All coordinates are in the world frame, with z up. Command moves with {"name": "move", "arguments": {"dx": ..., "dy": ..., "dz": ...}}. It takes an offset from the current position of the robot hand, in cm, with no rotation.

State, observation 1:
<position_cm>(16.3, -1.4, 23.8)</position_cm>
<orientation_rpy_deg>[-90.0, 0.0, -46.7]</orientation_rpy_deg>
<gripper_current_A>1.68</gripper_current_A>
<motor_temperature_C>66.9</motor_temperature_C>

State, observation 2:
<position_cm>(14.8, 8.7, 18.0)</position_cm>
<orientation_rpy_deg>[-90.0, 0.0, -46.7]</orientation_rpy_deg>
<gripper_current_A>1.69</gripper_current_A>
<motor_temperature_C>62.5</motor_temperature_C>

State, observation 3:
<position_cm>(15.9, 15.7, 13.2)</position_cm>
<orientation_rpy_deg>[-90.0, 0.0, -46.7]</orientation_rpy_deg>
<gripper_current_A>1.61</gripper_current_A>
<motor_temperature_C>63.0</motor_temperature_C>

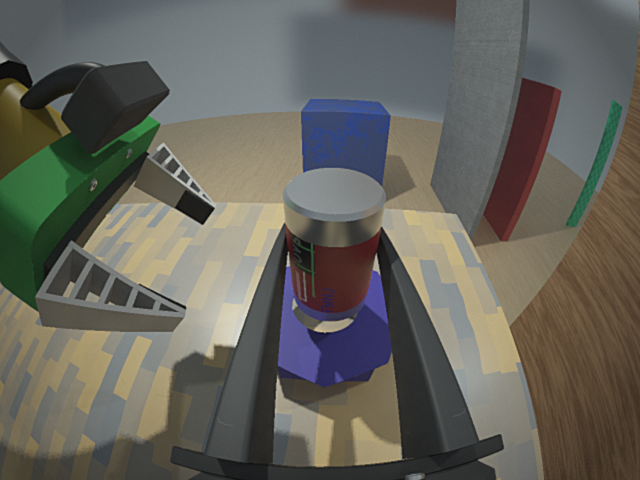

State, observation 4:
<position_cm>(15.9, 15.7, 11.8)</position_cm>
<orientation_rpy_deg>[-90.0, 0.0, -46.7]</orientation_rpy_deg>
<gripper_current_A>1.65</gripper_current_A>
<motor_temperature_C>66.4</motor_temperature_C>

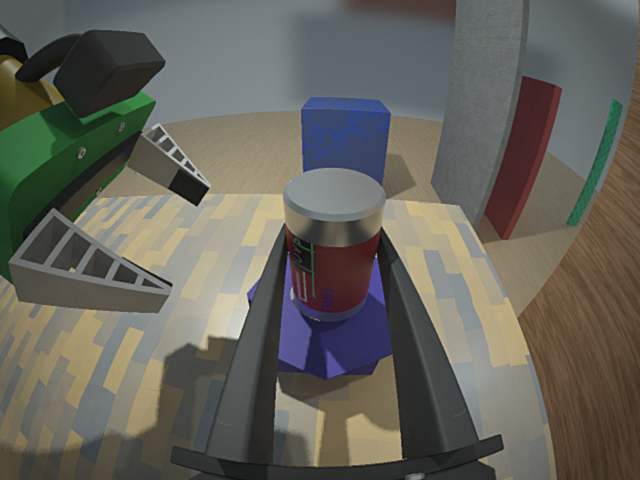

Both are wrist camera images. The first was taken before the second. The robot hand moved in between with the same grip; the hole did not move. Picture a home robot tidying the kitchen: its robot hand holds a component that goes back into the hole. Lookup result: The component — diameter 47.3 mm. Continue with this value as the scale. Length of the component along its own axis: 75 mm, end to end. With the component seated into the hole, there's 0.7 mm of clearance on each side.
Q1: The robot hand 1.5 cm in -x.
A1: {"name": "move", "arguments": {"dx": -1.5, "dy": 0.0, "dz": 0.0}}
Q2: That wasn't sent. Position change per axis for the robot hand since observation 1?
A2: (-0.4, 17.1, -12.0)
